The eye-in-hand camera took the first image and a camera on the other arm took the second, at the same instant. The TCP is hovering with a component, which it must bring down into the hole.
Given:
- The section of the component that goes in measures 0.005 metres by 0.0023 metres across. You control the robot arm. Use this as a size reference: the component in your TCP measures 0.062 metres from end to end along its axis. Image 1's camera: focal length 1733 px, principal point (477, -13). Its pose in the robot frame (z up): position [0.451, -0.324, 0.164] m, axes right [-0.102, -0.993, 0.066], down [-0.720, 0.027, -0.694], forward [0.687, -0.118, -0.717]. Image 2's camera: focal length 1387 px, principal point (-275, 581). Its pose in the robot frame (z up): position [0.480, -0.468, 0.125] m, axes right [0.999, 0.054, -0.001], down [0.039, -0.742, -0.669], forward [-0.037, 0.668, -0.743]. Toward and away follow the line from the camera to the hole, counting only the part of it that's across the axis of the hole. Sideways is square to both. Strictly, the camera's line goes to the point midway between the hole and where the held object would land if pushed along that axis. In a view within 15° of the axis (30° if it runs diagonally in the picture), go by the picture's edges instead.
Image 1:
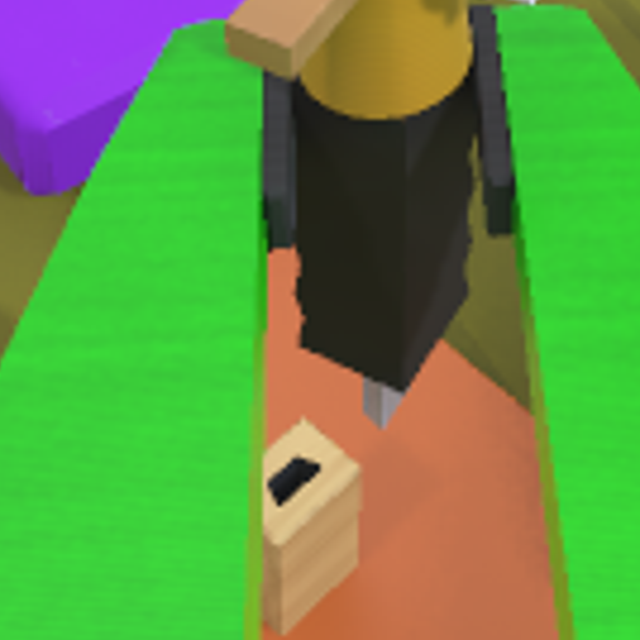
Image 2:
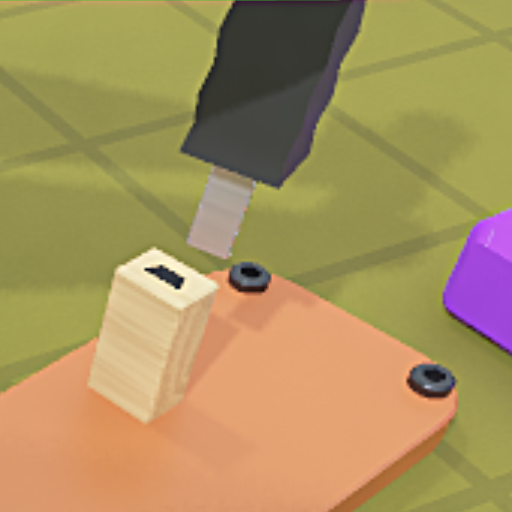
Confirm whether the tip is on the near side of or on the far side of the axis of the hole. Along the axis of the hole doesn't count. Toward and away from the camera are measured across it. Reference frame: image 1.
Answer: Far side
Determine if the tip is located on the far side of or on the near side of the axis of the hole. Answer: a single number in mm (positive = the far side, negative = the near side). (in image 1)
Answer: 2
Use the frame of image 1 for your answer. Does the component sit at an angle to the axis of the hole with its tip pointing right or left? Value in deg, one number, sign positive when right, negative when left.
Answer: 2
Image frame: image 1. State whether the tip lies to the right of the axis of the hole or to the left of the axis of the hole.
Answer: Right
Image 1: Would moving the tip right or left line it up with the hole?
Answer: Left
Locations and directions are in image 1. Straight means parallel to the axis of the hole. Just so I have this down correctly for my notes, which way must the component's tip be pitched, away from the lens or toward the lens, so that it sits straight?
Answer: Away
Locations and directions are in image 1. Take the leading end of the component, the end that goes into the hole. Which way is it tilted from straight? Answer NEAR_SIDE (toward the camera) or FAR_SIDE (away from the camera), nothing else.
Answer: NEAR_SIDE
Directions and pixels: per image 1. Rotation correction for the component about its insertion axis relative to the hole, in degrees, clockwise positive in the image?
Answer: +15
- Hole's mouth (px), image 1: (291, 478)
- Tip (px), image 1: (384, 403)
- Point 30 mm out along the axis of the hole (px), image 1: (287, 282)
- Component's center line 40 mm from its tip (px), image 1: (384, 70)
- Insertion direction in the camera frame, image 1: [-0.07, 0.69, 0.72]
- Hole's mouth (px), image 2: (167, 275)
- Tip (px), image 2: (209, 247)
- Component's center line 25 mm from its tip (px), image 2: (288, 32)
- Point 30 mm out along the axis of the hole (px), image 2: (234, 39)
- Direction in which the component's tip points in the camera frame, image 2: [-0.06, 0.68, 0.73]
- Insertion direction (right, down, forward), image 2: [0.00, 0.67, 0.74]
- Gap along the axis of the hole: 10 mm
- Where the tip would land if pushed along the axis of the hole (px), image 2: (188, 316)
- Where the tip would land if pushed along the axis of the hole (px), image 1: (381, 460)
